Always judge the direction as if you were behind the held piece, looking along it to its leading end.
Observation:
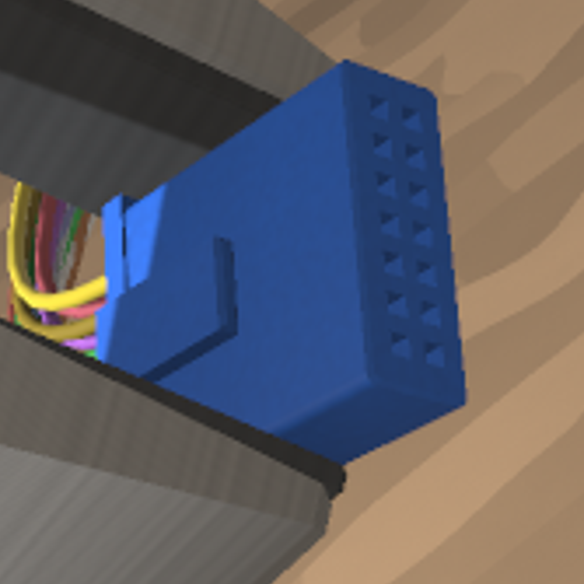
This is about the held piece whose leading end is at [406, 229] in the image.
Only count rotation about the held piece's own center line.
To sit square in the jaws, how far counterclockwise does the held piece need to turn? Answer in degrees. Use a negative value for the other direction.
19
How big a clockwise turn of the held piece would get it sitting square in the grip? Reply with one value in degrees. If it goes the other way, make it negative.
-19
